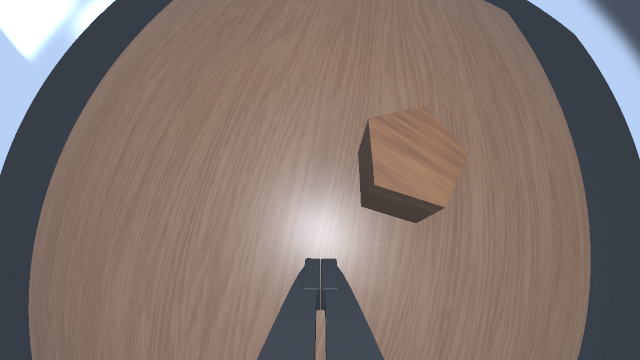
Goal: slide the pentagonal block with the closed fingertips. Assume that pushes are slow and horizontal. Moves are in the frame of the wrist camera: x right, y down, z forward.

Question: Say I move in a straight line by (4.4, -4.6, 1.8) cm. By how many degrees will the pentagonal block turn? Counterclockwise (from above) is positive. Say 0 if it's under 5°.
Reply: 0

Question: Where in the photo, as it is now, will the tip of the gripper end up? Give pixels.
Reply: (389, 187)

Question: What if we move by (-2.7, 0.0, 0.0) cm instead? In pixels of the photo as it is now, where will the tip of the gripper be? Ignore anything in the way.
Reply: (274, 268)

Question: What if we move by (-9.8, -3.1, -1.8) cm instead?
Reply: (151, 214)

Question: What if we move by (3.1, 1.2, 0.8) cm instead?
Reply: (370, 280)
